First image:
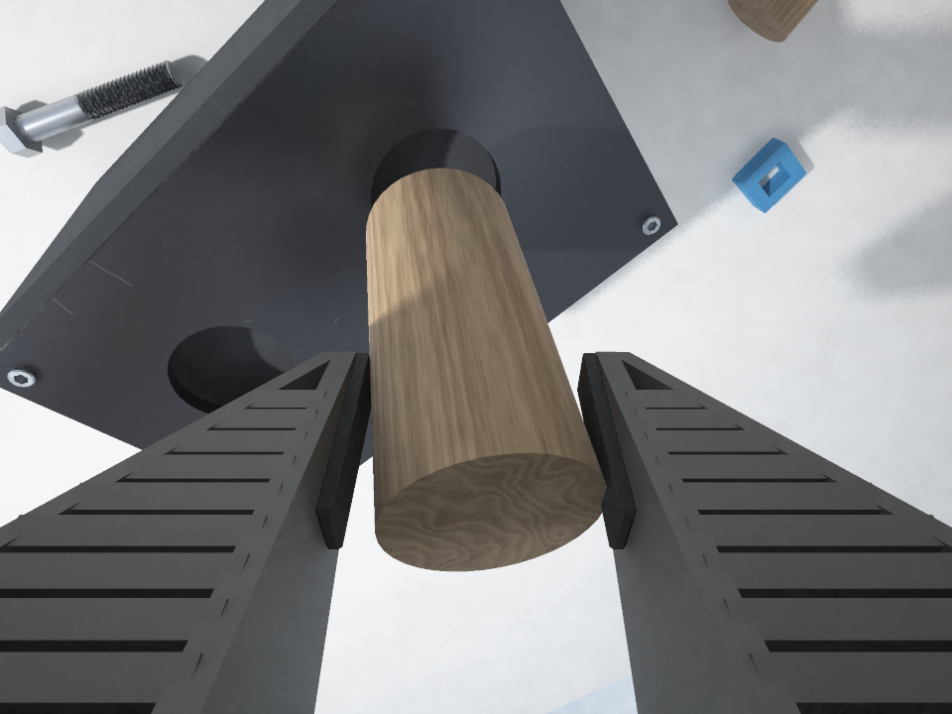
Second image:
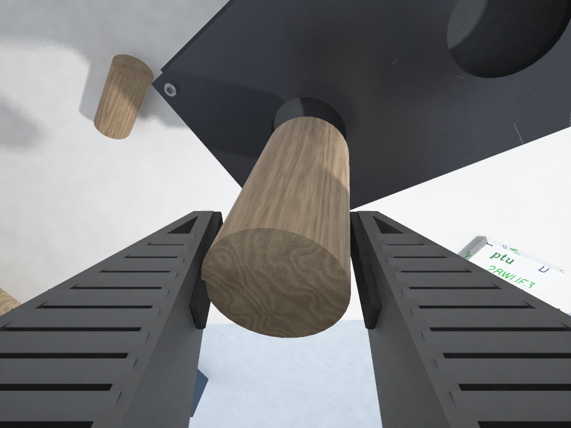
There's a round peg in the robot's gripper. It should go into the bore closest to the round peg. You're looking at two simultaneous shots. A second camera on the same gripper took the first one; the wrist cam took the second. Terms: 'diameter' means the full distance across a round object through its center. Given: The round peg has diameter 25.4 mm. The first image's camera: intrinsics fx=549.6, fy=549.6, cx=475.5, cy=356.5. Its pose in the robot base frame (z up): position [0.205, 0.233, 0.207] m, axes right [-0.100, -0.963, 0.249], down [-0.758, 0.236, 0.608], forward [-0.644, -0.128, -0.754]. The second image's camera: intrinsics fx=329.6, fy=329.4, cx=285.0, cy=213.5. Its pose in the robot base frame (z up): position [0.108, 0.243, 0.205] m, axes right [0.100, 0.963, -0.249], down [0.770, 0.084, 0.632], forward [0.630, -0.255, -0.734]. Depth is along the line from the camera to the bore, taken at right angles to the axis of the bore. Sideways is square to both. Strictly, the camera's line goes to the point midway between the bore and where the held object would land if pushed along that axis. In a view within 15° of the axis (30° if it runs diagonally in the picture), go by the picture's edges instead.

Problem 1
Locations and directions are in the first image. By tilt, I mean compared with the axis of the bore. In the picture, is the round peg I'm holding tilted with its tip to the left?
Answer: No

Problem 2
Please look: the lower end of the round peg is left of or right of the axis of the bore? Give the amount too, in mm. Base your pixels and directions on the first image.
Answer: Left, 3 mm

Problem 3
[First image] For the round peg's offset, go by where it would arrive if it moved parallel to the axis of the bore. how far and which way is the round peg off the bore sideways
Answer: 3 mm left

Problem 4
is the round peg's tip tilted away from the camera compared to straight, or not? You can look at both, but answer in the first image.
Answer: no

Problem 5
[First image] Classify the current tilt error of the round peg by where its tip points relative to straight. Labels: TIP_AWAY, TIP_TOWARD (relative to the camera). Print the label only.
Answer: TIP_TOWARD

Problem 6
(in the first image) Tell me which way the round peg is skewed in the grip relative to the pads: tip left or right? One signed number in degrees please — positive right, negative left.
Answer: -9
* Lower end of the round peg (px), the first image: (439, 235)
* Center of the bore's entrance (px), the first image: (437, 197)
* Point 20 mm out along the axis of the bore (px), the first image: (460, 242)
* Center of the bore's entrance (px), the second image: (307, 135)
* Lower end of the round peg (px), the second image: (306, 158)
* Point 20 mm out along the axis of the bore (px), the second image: (294, 165)
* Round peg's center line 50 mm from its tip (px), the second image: (278, 269)
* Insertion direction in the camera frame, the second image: [0.25, -0.63, 0.73]
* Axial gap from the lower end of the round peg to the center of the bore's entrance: 16 mm
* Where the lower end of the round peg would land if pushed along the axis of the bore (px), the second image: (315, 134)
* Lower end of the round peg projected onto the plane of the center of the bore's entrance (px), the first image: (423, 201)

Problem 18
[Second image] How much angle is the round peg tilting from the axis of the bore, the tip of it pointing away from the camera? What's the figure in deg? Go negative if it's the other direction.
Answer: 9

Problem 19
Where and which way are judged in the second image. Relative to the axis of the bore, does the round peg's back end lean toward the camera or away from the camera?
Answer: Toward

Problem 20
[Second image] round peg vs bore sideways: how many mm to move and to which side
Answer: 3 mm, left

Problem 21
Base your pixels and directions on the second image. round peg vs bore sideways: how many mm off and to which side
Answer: 3 mm, right
